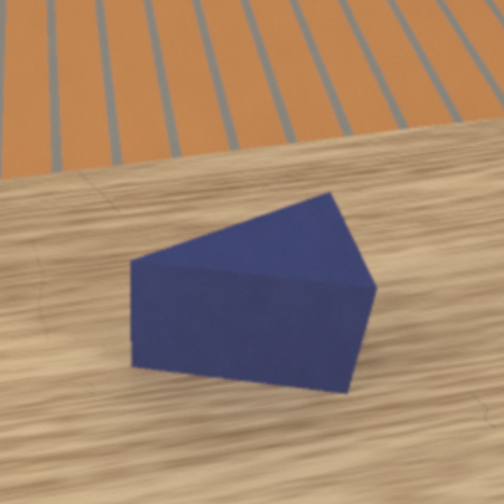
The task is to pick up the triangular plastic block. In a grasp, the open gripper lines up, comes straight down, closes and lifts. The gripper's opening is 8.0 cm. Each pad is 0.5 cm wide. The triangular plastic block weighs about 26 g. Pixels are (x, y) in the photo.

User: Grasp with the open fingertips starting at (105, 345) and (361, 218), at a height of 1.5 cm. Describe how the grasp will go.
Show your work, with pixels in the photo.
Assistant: Way in: clear.
The fingers overlap it by 1.9 cm from their tips.
Width at the pads: 2.8 cm
Once gripped, the pads press on it about 20° from head-on.
Weight: about 26 g
Center of mass: (270, 301), 1.9 cm horizontally from the middle of where it's gripped
The pads can hold that.
Answer: It's held firmly, and lifts cleanly.
